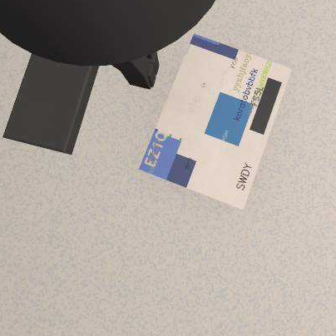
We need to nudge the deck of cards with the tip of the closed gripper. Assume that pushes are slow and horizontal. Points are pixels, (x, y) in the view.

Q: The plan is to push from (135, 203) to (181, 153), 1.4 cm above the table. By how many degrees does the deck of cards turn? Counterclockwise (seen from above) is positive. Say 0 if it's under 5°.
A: 0
